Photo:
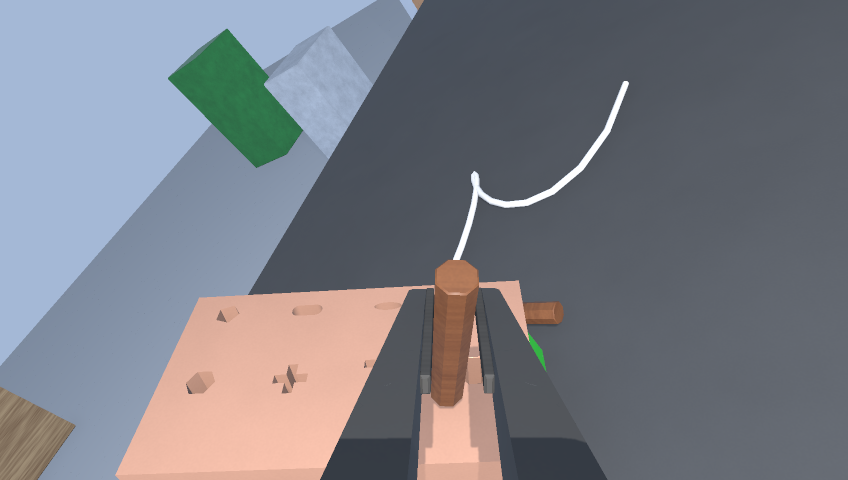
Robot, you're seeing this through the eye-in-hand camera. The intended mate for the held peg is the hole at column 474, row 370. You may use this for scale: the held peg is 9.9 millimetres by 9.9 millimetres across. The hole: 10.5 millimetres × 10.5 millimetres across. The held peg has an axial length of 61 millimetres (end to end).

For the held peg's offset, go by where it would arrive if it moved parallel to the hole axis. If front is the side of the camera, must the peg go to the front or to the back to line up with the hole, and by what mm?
To the back, 10 mm.

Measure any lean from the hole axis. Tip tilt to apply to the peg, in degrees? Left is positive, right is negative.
-5°

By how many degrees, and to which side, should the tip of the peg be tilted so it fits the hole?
5° to the right

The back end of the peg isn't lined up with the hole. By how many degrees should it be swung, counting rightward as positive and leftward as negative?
-5°

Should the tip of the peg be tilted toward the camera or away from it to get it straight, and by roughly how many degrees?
Toward the camera, 10°

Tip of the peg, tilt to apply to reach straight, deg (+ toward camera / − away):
10°

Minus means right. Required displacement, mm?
-10 mm

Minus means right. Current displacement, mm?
10 mm

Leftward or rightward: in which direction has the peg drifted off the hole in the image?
Leftward
